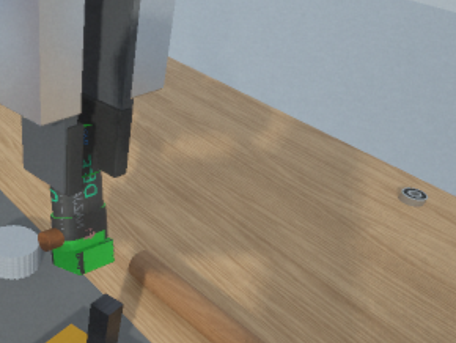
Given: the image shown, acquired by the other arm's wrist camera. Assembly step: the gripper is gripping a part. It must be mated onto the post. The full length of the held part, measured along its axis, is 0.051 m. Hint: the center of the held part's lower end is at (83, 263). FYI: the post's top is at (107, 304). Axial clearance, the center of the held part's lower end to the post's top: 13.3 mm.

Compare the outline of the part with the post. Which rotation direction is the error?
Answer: Clockwise

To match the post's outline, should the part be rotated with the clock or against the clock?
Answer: against

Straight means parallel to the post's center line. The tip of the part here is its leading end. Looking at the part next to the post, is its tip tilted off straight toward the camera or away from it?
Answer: Its tip is tilted off toward the camera.

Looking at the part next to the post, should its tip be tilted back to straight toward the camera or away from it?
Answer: Its tip should be tilted back away from the camera.

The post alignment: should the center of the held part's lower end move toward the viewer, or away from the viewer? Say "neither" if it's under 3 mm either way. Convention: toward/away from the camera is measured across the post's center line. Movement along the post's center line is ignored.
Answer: toward

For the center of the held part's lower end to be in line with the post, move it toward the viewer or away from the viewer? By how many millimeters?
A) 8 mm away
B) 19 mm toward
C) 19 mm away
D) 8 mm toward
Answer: D

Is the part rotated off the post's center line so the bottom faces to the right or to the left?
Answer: right

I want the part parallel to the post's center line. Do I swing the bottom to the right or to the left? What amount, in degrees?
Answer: left, 10 deg

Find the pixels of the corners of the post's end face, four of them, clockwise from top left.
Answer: (90, 304), (105, 292), (123, 304), (108, 315)

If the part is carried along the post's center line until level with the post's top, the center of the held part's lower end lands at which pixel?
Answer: (81, 288)
